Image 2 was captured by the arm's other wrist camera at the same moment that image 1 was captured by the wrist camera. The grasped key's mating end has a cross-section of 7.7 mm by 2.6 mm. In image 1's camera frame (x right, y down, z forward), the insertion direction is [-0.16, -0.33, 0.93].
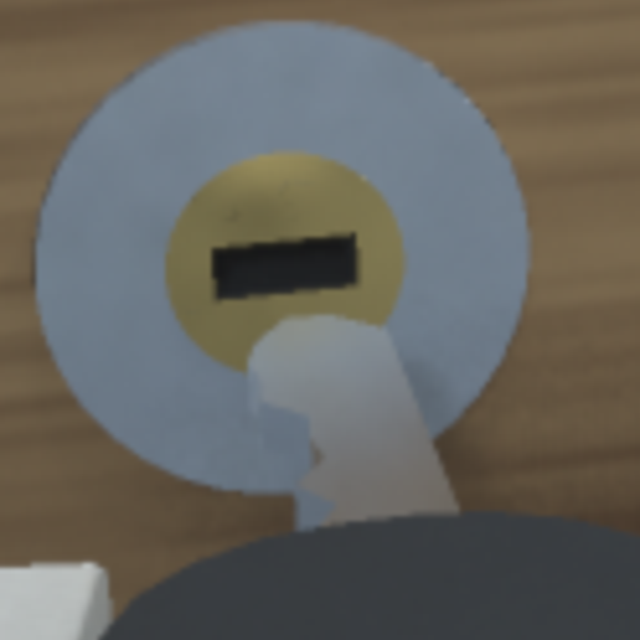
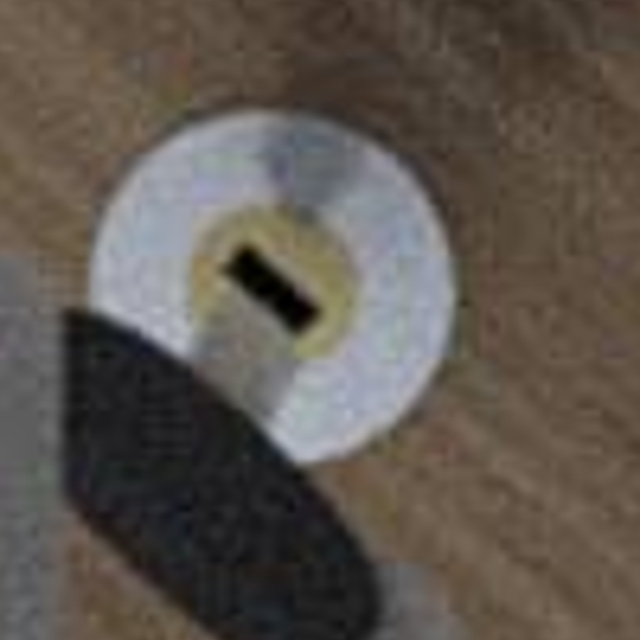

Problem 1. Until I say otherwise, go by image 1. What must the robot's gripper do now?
It's lined up and straight, so slide it straight in.
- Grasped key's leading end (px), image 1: [308, 339]
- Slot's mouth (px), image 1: [285, 266]
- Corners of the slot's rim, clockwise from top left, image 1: [210, 247], [356, 232], [359, 285], [214, 301]
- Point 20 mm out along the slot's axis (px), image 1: [329, 402]
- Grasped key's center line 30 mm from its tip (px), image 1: [390, 594]
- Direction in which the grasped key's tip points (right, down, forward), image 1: [-0.16, -0.33, 0.93]
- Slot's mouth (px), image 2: [271, 290]
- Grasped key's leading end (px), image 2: [258, 326]
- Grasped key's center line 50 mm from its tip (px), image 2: [176, 551]
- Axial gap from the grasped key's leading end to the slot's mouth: 11.4 mm
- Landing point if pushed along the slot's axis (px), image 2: [271, 290]
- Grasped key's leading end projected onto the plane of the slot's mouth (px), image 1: [284, 266]
